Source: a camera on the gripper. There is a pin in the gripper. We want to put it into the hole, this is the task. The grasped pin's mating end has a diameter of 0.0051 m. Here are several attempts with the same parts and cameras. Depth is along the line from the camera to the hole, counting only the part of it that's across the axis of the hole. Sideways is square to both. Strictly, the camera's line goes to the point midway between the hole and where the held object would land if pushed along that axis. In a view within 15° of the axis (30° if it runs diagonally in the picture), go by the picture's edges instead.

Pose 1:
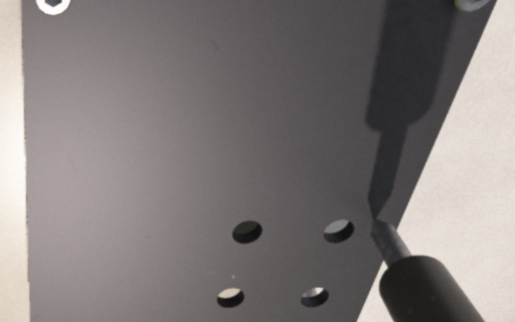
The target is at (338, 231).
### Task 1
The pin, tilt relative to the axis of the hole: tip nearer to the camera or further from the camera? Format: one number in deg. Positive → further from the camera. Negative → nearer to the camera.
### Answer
17
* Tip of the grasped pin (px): (374, 219)
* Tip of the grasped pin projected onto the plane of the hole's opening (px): (374, 219)

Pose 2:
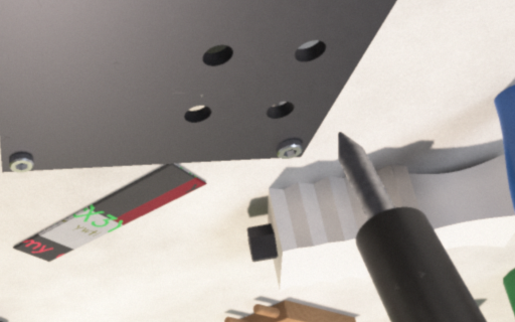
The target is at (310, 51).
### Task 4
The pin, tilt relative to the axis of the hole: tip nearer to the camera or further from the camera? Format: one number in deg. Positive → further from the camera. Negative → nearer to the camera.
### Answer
19
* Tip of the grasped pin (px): (340, 133)
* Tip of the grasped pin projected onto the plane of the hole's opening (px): (314, 42)

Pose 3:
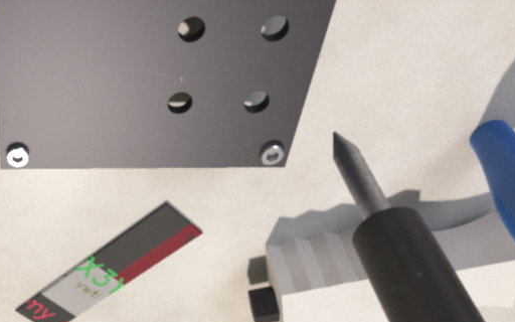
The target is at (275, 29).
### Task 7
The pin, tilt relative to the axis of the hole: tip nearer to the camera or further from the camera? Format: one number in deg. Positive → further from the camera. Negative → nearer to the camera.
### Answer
-1
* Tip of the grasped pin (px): (334, 132)
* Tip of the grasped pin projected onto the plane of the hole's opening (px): (282, 30)

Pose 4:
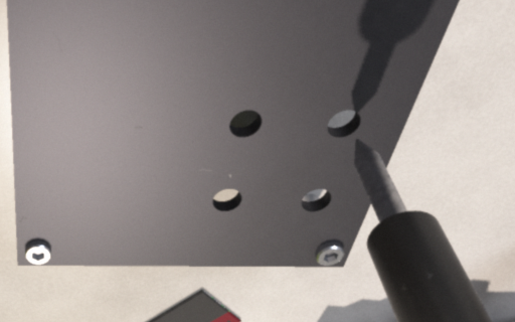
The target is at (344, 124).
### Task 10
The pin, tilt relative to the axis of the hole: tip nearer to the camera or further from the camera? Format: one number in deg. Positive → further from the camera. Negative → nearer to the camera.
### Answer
2
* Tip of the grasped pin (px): (357, 140)
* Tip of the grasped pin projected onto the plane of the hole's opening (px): (350, 126)

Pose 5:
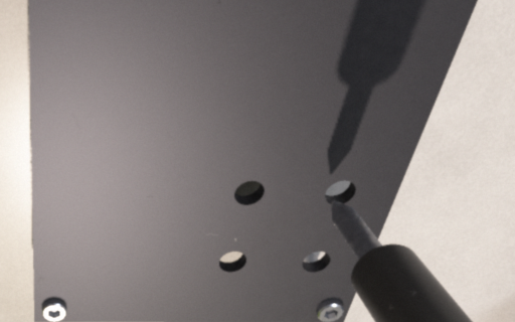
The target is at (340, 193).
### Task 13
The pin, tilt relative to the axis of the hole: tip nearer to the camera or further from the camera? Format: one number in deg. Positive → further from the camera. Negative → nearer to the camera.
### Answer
10
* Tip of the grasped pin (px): (333, 201)
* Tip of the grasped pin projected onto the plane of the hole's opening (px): (325, 186)

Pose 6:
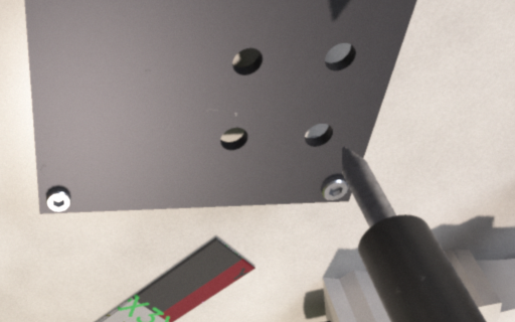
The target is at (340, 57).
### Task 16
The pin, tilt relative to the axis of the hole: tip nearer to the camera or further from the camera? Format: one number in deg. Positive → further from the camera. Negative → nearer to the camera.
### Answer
3
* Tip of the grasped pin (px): (343, 148)
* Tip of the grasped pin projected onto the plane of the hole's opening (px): (312, 86)

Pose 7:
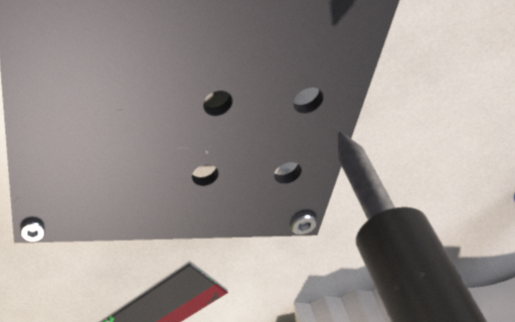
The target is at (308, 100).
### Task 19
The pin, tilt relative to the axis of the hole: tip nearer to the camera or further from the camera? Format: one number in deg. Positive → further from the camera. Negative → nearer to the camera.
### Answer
0
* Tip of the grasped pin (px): (340, 133)
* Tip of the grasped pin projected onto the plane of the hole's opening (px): (313, 81)

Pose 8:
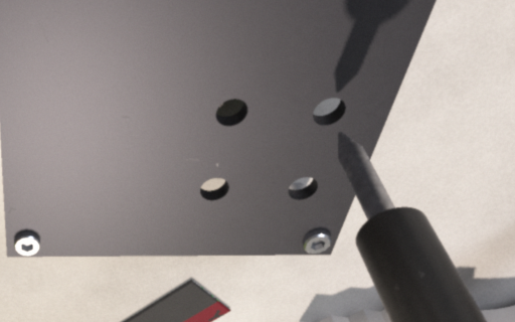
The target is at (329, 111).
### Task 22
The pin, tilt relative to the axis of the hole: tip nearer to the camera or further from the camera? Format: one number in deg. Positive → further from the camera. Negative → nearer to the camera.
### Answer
0
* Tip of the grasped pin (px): (340, 133)
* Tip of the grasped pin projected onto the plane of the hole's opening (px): (329, 111)
